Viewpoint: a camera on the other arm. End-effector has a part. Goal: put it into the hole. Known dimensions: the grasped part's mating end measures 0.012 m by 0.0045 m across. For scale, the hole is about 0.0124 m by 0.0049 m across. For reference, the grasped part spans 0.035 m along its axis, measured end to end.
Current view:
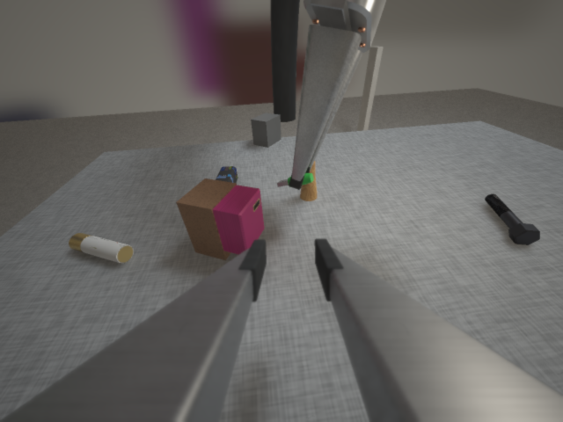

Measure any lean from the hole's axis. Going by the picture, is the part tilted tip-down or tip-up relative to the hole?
tip-down

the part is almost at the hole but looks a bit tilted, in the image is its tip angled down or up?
its tip is angled down.

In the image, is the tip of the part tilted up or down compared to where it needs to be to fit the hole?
down

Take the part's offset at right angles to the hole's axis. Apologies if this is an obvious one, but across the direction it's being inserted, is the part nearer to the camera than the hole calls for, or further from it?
further

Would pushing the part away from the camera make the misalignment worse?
Yes

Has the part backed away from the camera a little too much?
Yes

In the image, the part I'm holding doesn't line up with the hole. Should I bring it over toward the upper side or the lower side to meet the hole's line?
lower

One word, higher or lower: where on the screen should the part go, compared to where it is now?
lower

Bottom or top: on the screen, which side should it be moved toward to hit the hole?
bottom
